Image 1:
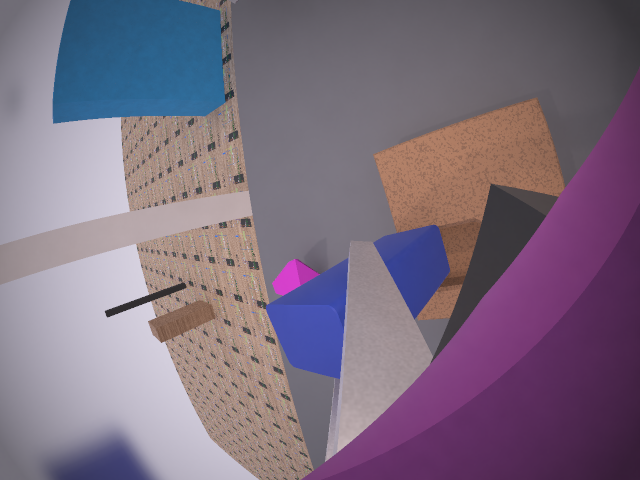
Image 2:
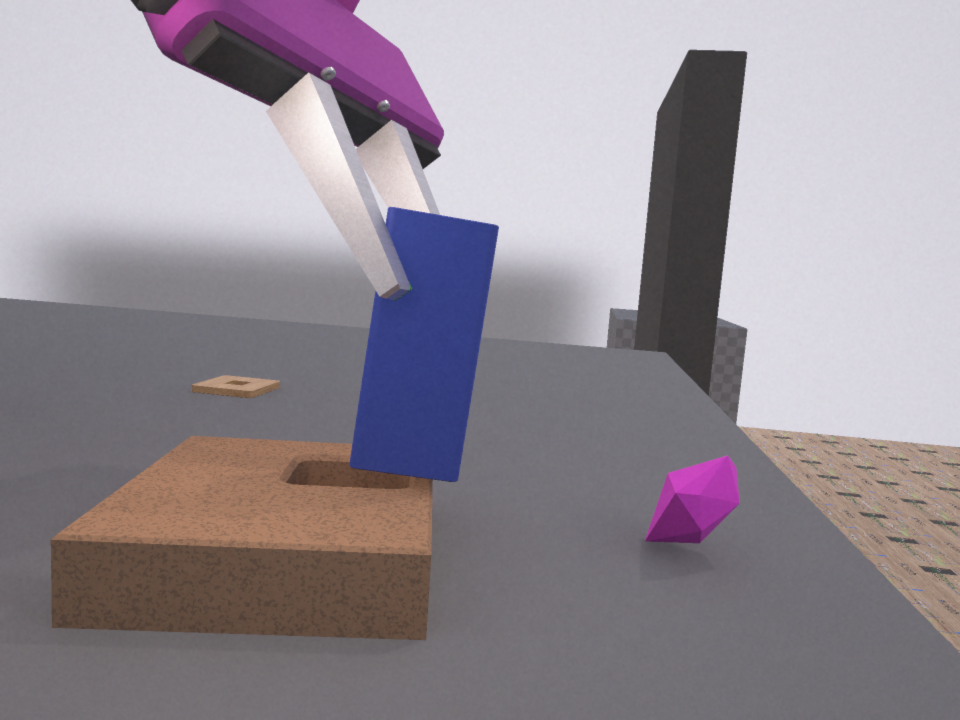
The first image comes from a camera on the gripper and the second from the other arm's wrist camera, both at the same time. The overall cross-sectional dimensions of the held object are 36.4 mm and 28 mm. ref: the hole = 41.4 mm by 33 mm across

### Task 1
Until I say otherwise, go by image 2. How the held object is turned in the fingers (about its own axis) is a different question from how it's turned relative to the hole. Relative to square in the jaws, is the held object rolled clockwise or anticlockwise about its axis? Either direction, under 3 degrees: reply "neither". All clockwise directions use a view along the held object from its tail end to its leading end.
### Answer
Anticlockwise
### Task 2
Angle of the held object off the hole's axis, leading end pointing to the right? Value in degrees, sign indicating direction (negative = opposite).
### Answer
-5.8
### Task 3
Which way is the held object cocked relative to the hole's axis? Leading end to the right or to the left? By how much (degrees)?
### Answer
Left, 5.8 degrees
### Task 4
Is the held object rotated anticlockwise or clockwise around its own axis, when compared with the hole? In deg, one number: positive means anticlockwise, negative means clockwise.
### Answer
1.1
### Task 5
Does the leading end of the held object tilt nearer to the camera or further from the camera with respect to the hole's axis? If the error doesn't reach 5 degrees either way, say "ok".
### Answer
ok
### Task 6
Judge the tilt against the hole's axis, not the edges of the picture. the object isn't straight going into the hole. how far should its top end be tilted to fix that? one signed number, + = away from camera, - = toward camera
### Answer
-3.0°
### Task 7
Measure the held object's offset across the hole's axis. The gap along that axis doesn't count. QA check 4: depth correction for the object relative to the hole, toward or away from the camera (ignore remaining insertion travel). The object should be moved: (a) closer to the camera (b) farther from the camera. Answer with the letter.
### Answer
b
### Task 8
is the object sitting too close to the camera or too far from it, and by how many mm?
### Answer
too close to the camera, 7.9 mm
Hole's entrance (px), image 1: [451, 258]
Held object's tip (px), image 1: [415, 254]
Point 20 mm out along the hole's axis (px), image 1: [443, 270]
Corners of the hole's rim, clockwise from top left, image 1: [410, 236], [481, 220], [492, 281], [423, 290]
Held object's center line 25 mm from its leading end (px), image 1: [394, 272]
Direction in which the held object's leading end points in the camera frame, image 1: [0.66, -0.30, 0.69]
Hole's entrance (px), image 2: [351, 470]
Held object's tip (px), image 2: [404, 465]
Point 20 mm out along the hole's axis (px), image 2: [353, 415]
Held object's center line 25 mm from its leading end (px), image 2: [415, 395]
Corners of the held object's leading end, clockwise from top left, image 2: [355, 449], [454, 463], [458, 483], [348, 468]
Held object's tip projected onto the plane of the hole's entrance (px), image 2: [403, 478]
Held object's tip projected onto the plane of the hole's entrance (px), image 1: [417, 252]
